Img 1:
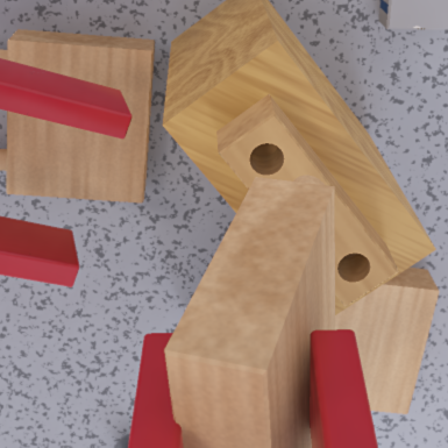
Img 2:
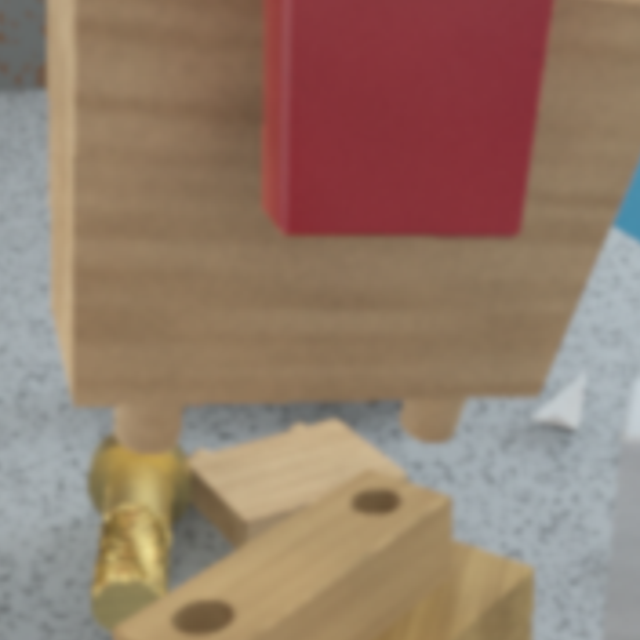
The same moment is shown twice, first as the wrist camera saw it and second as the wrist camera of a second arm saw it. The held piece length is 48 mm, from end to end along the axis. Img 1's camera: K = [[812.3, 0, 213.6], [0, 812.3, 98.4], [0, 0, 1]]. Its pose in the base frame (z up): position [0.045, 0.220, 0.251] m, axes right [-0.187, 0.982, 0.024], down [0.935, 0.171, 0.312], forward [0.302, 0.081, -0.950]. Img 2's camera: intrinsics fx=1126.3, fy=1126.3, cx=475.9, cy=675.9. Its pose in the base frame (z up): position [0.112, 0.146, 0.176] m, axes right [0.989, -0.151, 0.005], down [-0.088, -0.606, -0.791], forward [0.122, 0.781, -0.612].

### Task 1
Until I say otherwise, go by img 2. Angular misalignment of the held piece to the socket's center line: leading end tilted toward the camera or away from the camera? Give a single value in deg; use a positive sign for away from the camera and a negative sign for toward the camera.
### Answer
+18.7

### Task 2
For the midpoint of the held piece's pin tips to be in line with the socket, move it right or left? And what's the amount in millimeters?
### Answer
Left, 1 mm

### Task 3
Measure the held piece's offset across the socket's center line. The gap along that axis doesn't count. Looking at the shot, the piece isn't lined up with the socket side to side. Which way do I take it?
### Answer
Left

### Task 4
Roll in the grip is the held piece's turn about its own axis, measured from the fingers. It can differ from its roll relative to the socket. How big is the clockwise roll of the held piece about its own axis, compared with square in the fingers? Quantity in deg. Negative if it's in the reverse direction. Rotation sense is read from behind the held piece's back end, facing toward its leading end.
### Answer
-1.9

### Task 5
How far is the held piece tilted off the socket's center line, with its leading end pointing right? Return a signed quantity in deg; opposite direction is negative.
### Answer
-12.9

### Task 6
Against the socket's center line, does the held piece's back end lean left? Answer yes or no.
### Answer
No

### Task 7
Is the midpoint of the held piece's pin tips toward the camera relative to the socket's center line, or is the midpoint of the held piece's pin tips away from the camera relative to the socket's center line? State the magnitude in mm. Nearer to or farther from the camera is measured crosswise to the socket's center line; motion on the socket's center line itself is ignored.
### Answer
Toward, 2 mm

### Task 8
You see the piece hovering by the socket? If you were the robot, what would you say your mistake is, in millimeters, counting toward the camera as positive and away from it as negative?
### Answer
+2 mm

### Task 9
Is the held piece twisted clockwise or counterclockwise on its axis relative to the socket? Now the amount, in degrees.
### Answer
Clockwise, 34.5 degrees

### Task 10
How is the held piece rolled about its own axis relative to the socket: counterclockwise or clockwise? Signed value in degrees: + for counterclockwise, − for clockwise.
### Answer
-34.5
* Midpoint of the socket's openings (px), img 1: (311, 214)
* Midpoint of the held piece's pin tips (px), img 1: (311, 259)
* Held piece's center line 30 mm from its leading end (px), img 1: (264, 387)
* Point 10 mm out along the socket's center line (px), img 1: (319, 239)
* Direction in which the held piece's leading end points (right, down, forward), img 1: [0.32, -0.45, 0.83]
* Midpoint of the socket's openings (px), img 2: (296, 554)
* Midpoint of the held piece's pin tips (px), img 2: (293, 432)
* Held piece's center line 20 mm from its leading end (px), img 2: (328, 265)
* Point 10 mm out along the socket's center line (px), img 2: (287, 473)
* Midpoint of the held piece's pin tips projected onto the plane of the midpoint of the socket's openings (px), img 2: (307, 563)
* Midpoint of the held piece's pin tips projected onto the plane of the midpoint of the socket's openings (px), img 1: (300, 218)

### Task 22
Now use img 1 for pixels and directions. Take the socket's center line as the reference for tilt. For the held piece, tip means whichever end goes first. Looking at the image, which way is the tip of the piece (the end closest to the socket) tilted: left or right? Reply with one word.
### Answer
right

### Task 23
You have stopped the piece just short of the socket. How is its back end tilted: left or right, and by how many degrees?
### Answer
Left, 22.3°
